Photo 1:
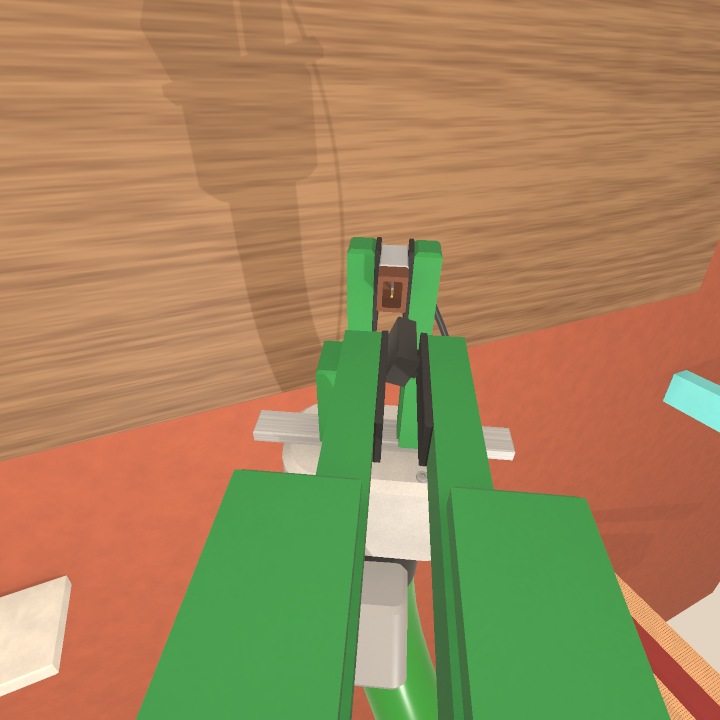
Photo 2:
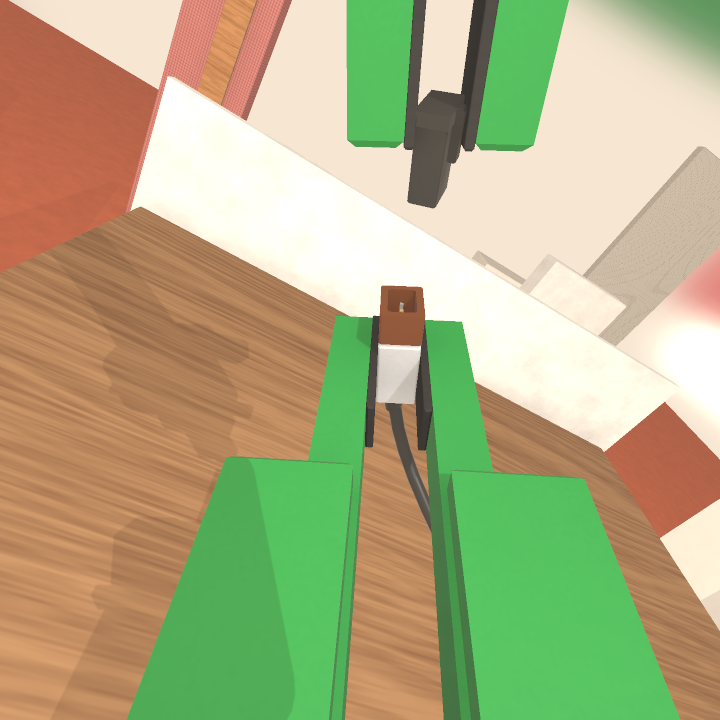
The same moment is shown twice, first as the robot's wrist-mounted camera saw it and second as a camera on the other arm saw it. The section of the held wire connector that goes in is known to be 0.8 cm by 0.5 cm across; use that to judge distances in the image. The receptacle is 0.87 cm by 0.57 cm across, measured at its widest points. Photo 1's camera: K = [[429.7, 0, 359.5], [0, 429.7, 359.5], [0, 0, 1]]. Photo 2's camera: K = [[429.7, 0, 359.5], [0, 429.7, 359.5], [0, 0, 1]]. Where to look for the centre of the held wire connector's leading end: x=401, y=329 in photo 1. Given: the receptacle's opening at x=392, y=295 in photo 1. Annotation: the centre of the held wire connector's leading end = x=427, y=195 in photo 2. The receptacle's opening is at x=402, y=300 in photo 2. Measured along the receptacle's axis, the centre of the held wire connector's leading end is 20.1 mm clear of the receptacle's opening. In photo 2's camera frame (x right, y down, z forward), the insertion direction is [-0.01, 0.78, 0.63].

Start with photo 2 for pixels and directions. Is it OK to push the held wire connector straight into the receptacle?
No. Tilt the held wire connector's tail end 10.3° away from the camera, pivoting on its leading end. Turn it 18.4° counterclockwise, as seen from its tail end. Shift the held wire connector 3 mm left and 2 mm toward the camera. Then push it straight in.
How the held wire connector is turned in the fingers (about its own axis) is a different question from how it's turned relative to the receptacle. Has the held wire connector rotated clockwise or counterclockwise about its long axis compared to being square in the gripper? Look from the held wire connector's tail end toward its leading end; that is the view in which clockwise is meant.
Clockwise
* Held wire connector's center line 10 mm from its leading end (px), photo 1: x=401, y=358
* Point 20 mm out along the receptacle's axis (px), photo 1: x=389, y=333
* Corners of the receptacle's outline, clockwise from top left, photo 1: x=383, y=281, x=402, y=282, x=400, y=308, x=381, y=307
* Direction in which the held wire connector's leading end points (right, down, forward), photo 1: [0.07, -0.74, 0.67]
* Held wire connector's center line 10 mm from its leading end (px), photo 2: x=436, y=134
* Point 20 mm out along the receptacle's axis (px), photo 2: x=410, y=198
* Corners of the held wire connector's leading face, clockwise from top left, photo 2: x=420, y=182, x=447, y=188, x=434, y=209, x=406, y=203
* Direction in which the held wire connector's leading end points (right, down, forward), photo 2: [-0.02, 0.65, 0.76]
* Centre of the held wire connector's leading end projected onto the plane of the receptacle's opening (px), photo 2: x=416, y=297
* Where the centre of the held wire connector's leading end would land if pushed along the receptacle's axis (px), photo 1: x=402, y=290
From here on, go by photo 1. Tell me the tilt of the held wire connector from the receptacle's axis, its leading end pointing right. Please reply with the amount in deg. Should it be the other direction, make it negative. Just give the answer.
-0.7
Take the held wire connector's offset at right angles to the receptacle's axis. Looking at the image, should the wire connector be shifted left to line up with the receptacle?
Yes
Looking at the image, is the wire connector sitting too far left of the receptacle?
No
